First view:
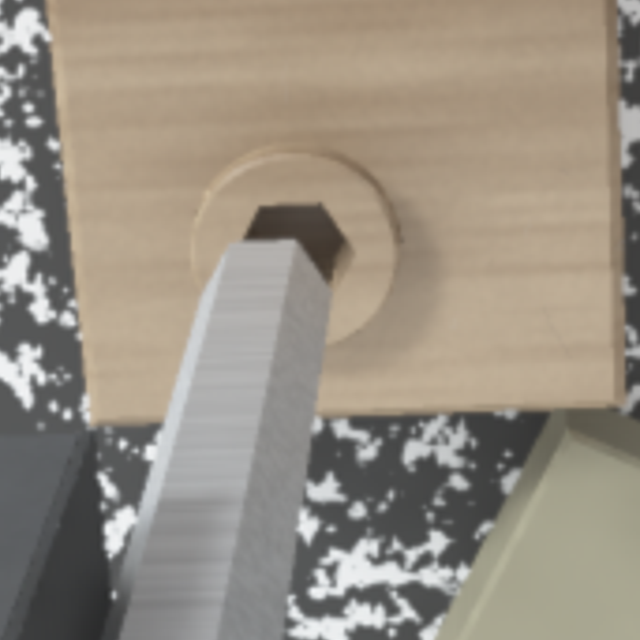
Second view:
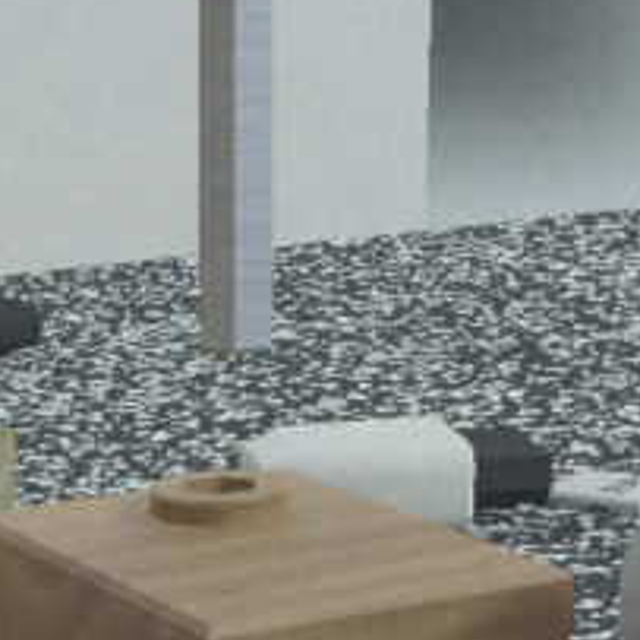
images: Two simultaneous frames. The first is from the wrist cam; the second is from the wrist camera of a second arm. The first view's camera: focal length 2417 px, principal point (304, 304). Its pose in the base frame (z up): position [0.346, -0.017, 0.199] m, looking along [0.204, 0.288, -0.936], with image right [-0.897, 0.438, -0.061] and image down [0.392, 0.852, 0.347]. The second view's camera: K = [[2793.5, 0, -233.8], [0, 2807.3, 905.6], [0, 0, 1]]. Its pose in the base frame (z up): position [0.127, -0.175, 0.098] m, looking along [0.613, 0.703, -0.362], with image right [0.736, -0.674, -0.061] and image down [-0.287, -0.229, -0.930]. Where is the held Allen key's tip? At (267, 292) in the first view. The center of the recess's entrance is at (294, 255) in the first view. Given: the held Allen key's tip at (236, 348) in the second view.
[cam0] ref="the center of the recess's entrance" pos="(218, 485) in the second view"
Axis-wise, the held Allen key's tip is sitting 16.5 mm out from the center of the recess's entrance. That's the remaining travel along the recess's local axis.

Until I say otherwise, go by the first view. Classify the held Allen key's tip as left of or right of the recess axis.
left

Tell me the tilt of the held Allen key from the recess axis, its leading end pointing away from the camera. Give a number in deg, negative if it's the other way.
0

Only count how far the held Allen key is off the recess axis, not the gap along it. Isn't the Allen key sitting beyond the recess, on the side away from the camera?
No

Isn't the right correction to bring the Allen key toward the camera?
No
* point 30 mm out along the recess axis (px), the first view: (265, 403)
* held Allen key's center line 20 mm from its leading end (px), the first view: (243, 400)
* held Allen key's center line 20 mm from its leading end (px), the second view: (235, 170)
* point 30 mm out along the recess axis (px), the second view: (218, 226)
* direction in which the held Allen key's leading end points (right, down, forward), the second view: [0.06, 0.93, 0.36]
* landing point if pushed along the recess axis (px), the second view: (236, 489)
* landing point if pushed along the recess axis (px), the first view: (283, 219)

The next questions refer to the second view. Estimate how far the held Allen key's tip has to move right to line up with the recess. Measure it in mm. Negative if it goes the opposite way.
-2.0

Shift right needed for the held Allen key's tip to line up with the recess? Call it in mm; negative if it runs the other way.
-2.0
